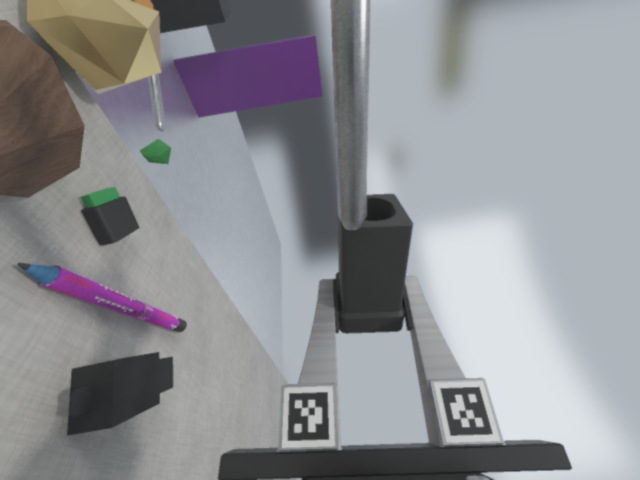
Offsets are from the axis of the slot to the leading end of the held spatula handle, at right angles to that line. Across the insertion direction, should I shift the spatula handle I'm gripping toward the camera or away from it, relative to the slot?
I should shift it away from the camera.
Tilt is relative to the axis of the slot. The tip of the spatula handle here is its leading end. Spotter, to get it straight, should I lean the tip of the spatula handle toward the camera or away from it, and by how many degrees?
Away from the camera, 2°
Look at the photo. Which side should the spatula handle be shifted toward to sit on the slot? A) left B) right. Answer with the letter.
B
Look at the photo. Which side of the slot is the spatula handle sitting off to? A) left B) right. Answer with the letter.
A
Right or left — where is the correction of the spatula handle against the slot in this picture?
Right
